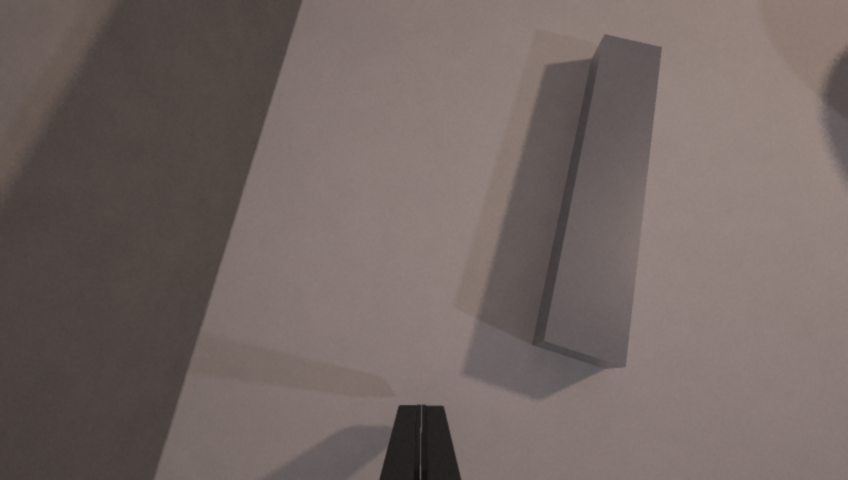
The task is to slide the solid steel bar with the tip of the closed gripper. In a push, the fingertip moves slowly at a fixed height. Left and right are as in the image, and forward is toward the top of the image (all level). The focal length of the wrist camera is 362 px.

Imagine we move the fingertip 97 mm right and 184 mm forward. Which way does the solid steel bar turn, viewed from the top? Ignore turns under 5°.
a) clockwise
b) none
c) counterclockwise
b
